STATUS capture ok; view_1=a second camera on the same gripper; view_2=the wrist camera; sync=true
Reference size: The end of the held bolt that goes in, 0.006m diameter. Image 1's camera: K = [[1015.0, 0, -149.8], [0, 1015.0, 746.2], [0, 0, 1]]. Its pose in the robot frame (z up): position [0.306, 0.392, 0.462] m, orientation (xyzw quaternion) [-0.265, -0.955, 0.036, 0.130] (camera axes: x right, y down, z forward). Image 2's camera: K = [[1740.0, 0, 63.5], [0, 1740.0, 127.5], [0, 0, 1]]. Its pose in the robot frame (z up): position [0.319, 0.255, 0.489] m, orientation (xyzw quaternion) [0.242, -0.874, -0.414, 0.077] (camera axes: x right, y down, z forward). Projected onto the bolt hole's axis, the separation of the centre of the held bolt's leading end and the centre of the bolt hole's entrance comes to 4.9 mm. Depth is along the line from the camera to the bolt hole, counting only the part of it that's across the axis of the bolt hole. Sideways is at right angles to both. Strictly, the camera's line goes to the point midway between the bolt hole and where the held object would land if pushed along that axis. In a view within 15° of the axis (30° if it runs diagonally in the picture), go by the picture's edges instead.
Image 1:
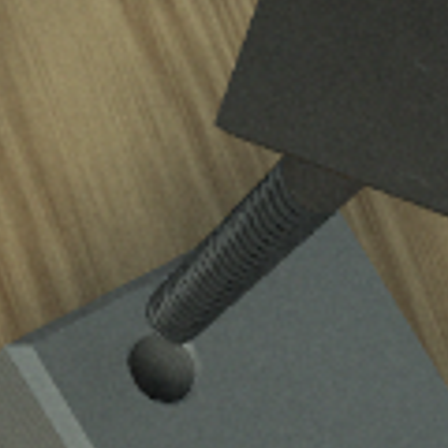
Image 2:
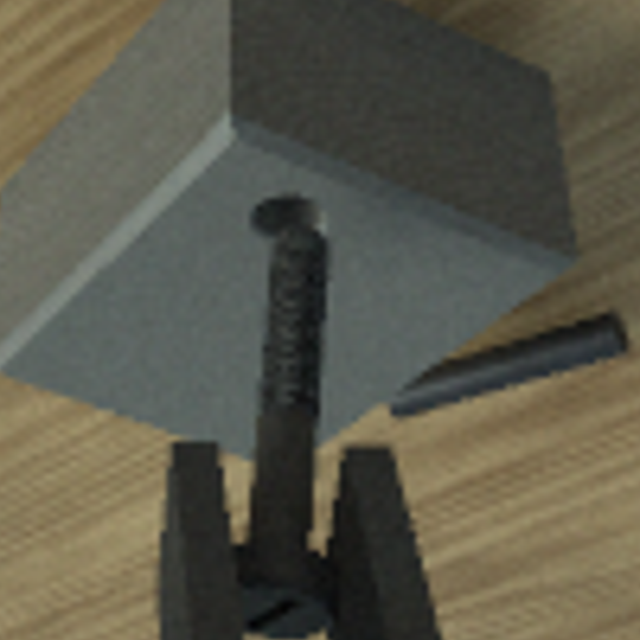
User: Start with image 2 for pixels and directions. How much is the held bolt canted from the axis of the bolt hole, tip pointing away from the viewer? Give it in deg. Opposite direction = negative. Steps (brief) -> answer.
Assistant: If it were straight, the held bolt would be seen about 53° from end-on
It's seen about 53° from end-on
Its tail end leans 53 - 53 = 0°
=> 0
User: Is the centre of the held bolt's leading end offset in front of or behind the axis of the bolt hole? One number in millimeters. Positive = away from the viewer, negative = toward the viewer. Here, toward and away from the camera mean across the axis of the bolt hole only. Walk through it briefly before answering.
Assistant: Image 2: tip at (301, 242), bolt hole at (288, 220)
Image 1: tip at (173, 316), bolt hole at (164, 365)
Let g be the gap along the axis, d the offset away from image 2's camera, and s the offset to the right in image 2
s ≈ 1.3 mm
In image 2 it looks 2.3 mm out along the axis: 0.79 g + 0.61 d = 2.3
In image 1 it looks -2.9 mm across the axis (down is positive): 0.92 d - 0.39 s = -2.9
Solving: g = 4.9 mm, d = -2.6 mm
=> -2.6
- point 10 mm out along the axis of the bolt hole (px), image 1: (222, 311)
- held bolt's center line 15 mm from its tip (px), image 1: (264, 228)
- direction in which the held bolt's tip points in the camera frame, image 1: [-0.19, 0.07, 0.98]
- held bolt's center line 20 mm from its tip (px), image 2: (288, 409)
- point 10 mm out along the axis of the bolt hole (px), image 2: (289, 298)
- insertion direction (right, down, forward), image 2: [0.07, -0.76, 0.65]
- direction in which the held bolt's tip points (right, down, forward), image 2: [0.15, -0.75, 0.64]
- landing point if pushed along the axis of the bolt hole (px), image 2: (300, 205)
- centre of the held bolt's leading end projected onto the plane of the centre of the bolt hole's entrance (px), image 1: (147, 343)
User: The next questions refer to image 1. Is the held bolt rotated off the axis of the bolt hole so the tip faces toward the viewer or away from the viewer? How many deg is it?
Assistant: away, 5 deg
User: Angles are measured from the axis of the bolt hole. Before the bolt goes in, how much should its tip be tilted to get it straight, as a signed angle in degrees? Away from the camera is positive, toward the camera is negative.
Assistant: -5°
